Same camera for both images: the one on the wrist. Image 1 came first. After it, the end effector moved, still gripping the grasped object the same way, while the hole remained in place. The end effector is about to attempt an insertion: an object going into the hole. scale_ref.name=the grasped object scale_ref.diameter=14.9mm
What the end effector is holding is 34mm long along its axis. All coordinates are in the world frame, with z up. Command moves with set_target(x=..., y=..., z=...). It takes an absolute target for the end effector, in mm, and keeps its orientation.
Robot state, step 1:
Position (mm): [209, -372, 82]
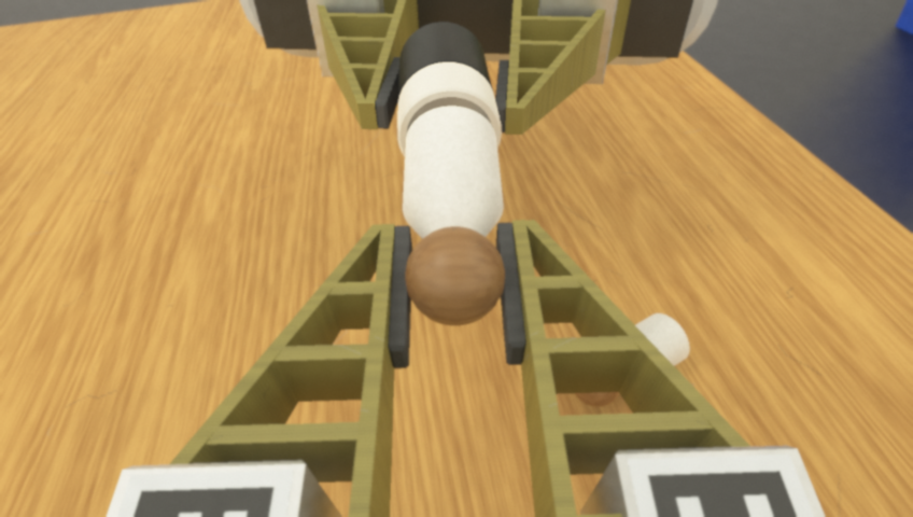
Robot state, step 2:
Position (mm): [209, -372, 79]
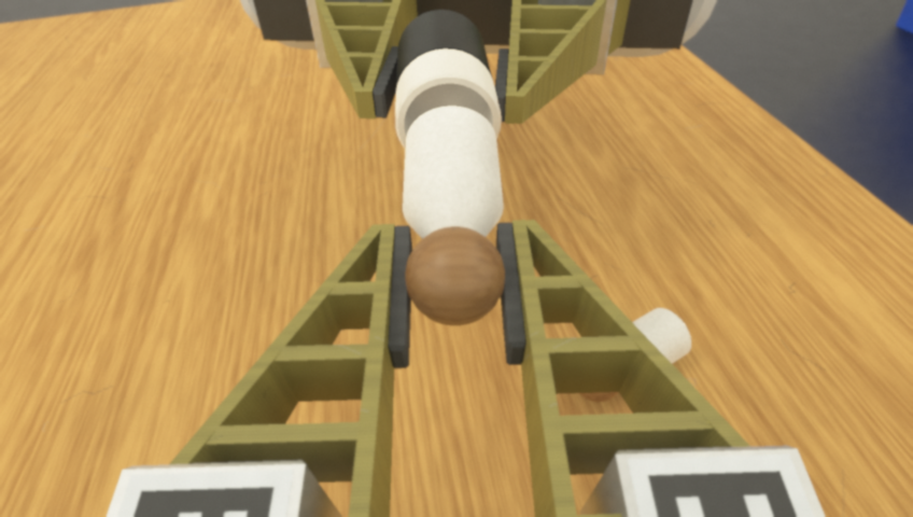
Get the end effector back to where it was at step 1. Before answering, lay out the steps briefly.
Now at [209, -372, 79]
Move by [0, 0, 3]
x: 209 + 0 = 209
y: -372 + 0 = -372
z: 79 + 3 = 82
So: set_target(x=209, y=-372, z=82)
